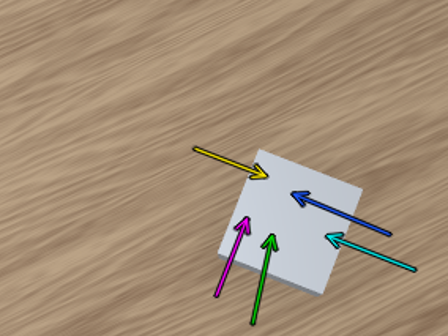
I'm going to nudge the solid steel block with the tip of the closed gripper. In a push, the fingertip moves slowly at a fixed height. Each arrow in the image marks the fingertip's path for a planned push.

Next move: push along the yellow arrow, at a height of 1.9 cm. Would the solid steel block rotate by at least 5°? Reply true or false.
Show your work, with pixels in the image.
The push goes from (195, 148) to (265, 176).
In the image, it goes mostly right.
The center of mass is at (288, 224).
The push's line passes above the center of mass.
Pushing right, above the center of mass, turns it clockwise.
Answer: true
